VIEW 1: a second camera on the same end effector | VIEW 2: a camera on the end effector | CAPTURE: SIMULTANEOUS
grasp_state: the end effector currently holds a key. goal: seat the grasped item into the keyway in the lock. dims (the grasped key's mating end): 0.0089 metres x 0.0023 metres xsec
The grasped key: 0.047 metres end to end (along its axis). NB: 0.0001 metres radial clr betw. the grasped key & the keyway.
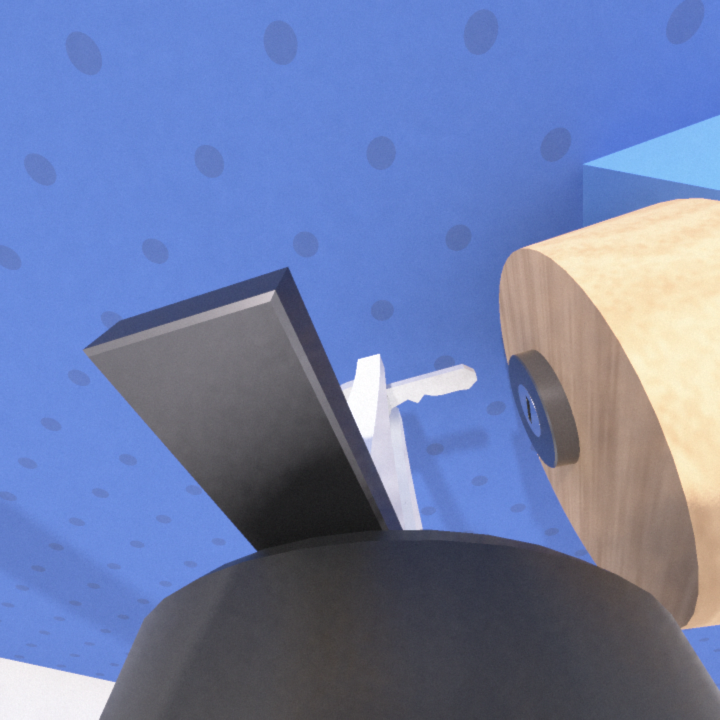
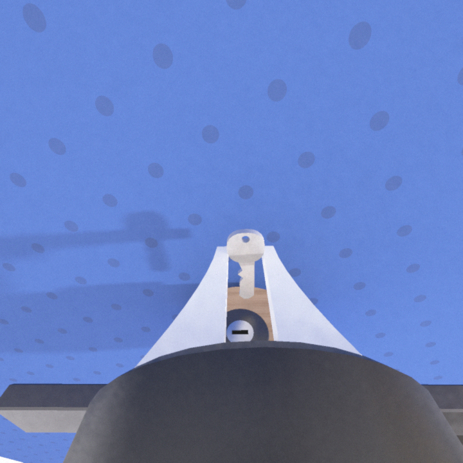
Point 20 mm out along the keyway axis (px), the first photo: (457, 427)
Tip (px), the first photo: (475, 374)
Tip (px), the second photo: (246, 297)
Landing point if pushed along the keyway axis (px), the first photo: (507, 365)
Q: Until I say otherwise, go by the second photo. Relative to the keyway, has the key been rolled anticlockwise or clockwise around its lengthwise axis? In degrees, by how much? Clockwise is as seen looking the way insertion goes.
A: Anticlockwise, 1°
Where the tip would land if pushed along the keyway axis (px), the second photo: (246, 307)
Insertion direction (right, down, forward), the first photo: [0.94, -0.28, -0.18]
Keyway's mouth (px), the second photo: (240, 332)
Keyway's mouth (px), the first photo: (529, 410)
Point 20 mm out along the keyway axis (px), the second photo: (238, 309)
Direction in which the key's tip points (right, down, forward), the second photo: [0.05, 0.83, 0.56]
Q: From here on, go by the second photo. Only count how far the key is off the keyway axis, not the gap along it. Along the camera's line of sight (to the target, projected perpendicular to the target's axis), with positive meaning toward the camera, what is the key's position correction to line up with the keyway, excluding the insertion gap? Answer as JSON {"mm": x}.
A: {"mm": 16}
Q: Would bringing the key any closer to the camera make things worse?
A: No
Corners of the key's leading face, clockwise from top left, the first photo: (473, 369), (475, 373), (477, 379), (474, 375)
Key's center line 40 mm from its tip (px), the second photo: (245, 242)
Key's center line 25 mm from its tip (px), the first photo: (398, 395)
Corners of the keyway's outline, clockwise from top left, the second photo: (231, 330), (248, 330), (248, 334), (231, 334)
